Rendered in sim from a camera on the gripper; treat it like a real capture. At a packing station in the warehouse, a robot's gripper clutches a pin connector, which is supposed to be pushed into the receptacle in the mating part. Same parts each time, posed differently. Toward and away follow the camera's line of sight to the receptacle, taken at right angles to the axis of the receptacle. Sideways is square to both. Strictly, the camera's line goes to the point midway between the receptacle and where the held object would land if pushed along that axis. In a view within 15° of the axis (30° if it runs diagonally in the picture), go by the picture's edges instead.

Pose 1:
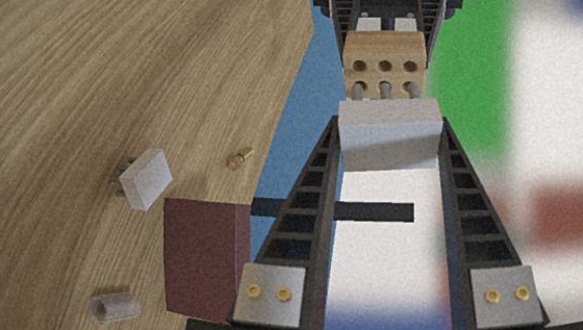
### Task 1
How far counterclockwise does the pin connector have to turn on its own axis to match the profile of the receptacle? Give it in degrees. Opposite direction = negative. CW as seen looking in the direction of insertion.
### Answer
+0.6
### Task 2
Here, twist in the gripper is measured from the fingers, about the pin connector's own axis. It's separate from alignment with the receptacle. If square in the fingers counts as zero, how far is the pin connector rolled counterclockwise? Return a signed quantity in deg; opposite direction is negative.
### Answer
-0.6
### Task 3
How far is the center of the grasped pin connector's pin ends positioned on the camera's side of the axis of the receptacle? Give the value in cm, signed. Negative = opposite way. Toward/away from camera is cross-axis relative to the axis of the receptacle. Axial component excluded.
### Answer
+0.30
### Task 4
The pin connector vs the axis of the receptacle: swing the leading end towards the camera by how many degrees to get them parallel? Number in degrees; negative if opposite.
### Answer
+1.3
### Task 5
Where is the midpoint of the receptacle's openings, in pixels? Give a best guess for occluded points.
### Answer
(384, 77)
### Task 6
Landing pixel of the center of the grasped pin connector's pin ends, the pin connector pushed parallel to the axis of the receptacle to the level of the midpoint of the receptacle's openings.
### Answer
(385, 72)

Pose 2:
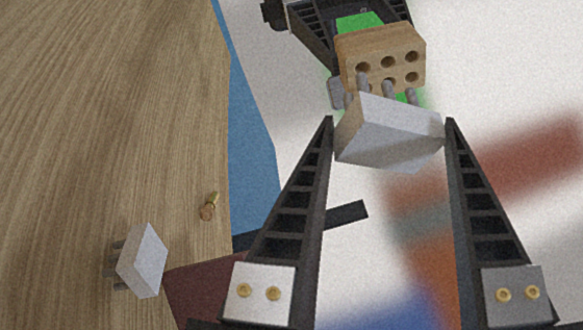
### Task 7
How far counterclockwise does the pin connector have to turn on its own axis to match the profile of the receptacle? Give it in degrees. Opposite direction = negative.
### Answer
+30.7
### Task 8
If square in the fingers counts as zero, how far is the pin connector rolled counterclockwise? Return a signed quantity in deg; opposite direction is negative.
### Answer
-29.8
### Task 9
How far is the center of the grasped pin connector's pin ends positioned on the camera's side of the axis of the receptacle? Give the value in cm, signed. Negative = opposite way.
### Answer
+0.47
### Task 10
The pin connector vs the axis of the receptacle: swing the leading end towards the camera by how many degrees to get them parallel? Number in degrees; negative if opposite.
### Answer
-3.2
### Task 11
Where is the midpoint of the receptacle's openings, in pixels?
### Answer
(387, 73)
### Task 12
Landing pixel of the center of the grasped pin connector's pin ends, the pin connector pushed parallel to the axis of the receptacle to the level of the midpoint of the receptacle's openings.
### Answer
(369, 75)

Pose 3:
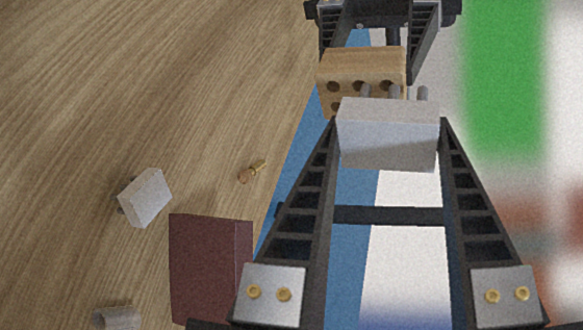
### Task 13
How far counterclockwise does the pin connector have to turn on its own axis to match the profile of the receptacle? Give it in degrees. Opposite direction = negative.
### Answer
+3.1
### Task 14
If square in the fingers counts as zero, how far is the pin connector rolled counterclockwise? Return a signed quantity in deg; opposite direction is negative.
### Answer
+1.2
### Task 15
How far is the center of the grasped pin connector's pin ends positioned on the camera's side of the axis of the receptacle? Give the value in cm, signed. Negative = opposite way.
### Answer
+0.42
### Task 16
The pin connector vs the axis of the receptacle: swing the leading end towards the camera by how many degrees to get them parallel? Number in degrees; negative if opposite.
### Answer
+2.9
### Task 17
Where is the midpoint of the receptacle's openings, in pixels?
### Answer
(360, 97)
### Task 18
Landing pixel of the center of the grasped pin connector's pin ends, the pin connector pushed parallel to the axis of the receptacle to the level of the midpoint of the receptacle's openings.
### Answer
(395, 95)

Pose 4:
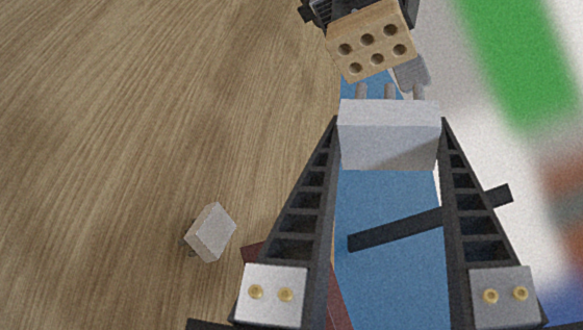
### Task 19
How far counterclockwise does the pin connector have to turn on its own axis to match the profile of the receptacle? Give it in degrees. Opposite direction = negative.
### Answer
+23.4
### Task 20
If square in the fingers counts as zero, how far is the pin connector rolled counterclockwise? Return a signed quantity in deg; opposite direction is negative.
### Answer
0.0
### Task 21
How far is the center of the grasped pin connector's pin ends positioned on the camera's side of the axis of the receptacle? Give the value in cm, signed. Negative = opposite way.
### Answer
-0.81
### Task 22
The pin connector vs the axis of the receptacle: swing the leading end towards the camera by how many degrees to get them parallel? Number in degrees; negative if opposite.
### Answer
-1.9
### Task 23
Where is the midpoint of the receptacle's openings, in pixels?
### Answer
(372, 50)
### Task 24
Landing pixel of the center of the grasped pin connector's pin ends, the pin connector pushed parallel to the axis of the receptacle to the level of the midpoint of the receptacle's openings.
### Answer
(384, 62)

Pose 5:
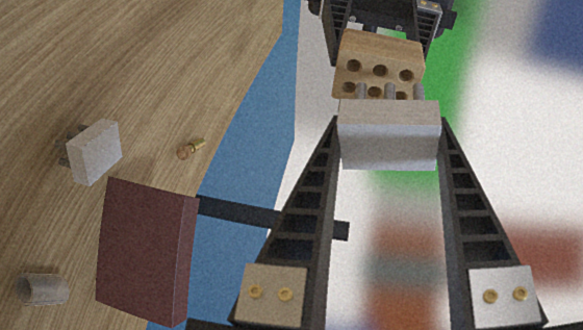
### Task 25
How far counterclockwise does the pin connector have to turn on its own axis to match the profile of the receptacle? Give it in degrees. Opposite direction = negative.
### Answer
-12.3
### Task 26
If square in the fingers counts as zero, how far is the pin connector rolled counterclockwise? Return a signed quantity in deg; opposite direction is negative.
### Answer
0.0
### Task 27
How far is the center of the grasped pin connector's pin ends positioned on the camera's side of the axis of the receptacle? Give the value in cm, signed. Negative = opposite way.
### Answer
-0.11
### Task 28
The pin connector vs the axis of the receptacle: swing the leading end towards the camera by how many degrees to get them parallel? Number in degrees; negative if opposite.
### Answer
-3.3
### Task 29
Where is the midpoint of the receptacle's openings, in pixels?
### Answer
(376, 82)
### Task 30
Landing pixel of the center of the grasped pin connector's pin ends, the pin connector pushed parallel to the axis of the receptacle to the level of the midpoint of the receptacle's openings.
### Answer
(389, 84)

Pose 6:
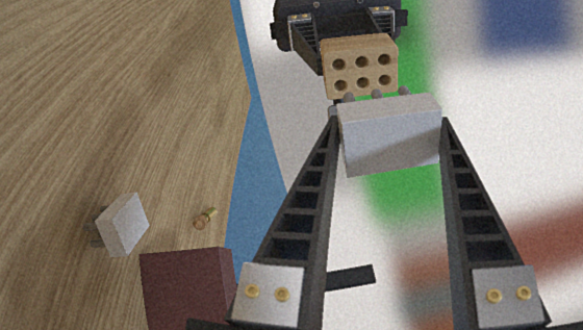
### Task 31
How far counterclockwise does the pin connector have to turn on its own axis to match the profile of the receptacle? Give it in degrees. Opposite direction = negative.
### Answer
0.0
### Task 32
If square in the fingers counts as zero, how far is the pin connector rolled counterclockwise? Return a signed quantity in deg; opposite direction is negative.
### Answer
+1.5
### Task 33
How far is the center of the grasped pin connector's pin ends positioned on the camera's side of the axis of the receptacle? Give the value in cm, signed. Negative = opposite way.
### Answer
0.00
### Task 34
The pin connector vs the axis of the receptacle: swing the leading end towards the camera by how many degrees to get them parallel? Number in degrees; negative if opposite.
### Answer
+0.2
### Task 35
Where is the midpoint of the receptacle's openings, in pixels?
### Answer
(361, 73)
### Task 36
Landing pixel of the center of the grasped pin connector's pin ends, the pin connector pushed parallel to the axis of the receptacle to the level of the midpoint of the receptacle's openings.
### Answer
(362, 73)

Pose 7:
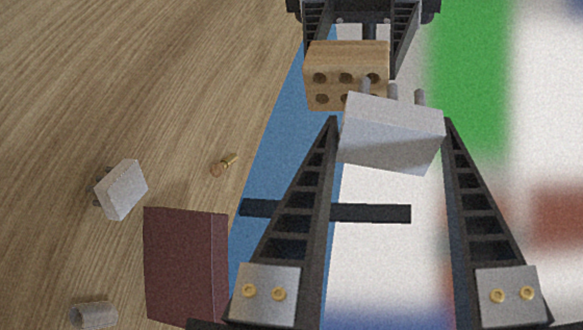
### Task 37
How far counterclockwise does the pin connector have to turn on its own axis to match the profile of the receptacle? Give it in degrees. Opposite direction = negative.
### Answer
+14.1
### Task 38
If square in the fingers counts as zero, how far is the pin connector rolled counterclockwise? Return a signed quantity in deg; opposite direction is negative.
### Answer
-14.1
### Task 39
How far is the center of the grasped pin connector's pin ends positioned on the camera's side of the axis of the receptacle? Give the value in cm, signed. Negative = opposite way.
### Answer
+0.47
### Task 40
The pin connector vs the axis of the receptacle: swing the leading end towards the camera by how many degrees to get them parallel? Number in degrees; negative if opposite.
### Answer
0.0
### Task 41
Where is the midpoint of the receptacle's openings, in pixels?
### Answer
(346, 89)
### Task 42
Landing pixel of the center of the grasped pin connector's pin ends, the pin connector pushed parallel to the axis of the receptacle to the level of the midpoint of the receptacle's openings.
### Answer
(389, 85)

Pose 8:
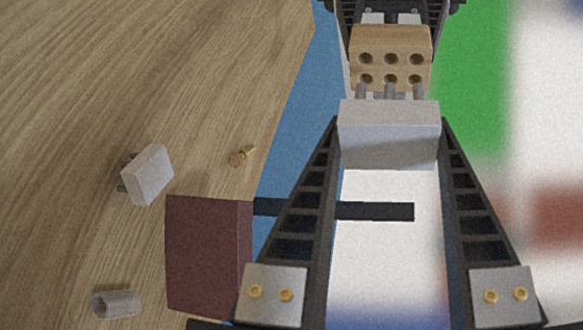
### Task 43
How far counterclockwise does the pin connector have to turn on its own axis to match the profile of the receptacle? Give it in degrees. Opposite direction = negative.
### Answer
0.0
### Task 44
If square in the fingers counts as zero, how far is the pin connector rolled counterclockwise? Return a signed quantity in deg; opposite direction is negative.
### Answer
0.0
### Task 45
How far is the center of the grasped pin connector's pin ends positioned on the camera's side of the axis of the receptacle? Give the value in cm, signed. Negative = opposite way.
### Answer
0.00
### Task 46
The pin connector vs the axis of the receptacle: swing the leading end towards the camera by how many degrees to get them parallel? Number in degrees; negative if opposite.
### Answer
0.0
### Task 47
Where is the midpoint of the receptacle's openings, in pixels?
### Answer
(390, 69)
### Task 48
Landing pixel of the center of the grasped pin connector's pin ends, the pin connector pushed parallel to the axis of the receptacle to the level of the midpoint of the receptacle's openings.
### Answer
(390, 69)
